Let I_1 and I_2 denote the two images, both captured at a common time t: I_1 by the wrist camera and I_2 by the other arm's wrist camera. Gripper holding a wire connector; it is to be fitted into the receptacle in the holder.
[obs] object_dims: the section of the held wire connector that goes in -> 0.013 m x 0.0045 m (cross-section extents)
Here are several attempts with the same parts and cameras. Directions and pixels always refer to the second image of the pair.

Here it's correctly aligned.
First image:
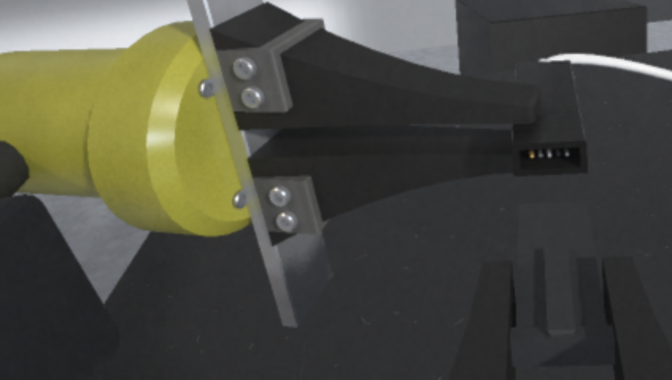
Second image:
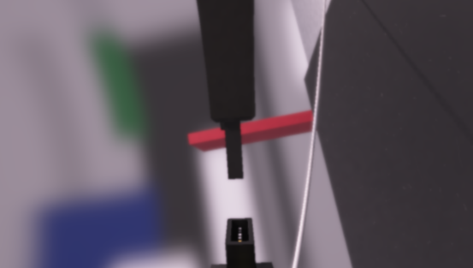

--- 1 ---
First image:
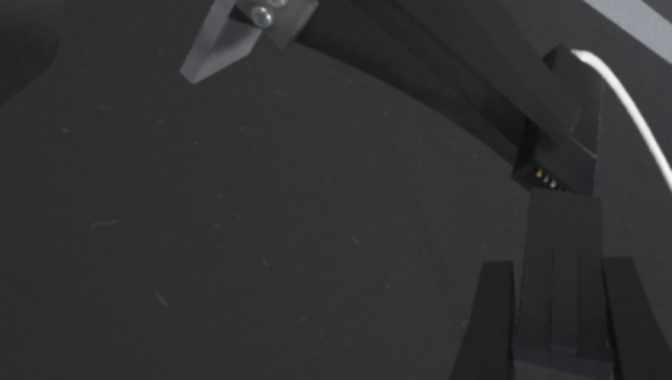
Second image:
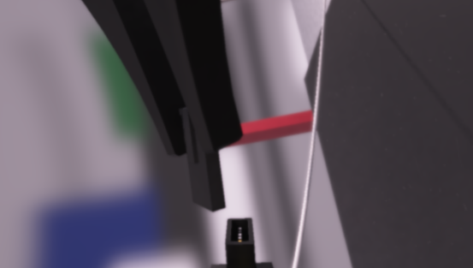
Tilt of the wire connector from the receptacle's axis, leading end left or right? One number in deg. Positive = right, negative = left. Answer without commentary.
+3.3

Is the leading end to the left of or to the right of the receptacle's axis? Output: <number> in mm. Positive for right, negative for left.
-8.8

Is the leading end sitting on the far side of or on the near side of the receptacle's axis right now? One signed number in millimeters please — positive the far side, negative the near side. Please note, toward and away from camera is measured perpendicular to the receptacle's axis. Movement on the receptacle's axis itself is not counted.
-2.0
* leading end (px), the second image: [208, 205]
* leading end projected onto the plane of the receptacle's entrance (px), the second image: [210, 234]
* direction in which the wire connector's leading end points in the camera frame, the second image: [0.13, 0.99, 0.02]

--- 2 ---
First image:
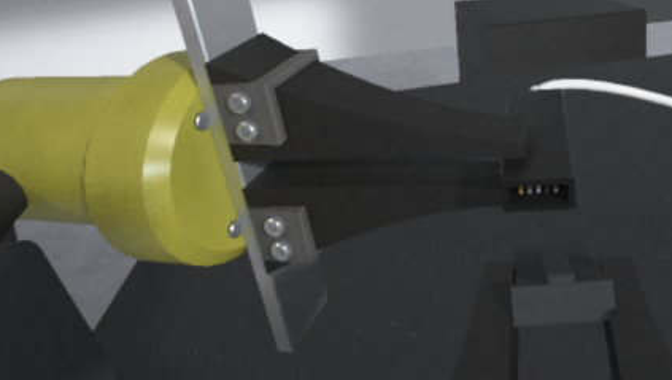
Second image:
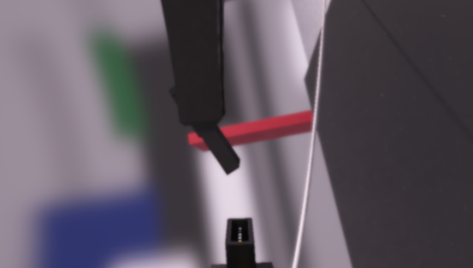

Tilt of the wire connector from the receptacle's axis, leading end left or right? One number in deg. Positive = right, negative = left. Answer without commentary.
+30.4

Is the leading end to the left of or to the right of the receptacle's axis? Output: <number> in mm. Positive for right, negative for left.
-0.3

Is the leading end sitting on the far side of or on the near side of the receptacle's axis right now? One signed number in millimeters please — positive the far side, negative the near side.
+1.6
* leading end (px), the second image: [234, 167]
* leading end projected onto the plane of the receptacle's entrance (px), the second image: [238, 227]
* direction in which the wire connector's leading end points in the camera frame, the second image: [0.56, 0.83, -0.04]

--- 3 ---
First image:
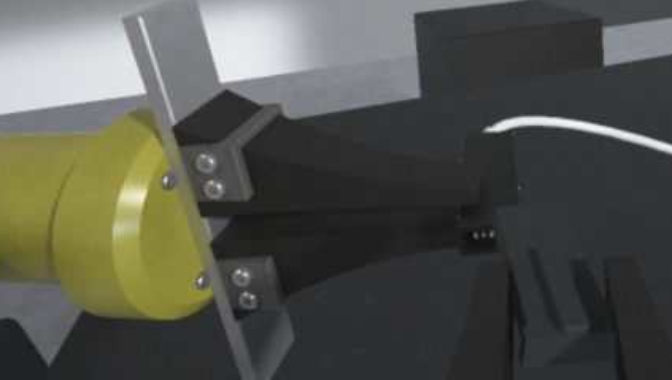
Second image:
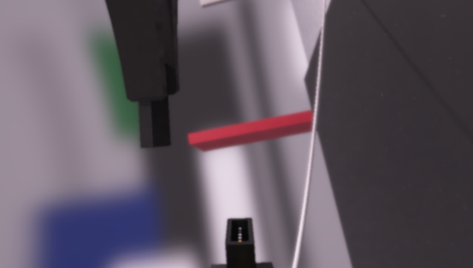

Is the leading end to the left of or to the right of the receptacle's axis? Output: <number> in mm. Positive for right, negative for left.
-24.4

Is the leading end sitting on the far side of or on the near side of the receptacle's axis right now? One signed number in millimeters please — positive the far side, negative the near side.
+13.3
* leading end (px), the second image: [156, 147]
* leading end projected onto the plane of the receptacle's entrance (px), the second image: [163, 219]
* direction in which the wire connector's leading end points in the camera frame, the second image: [0.06, 1.00, -0.06]

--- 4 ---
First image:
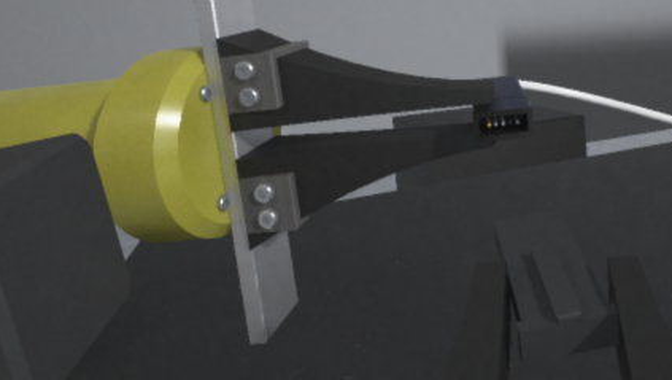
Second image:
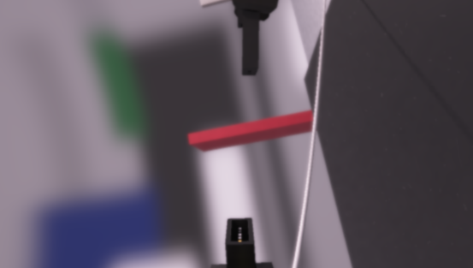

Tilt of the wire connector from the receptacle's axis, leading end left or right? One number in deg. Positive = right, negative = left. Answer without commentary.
-4.2

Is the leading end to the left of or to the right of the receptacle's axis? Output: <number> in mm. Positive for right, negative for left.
+5.7
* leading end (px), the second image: [249, 72]
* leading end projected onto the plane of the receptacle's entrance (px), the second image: [258, 228]
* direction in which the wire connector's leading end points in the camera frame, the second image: [-0.01, 1.00, 0.02]
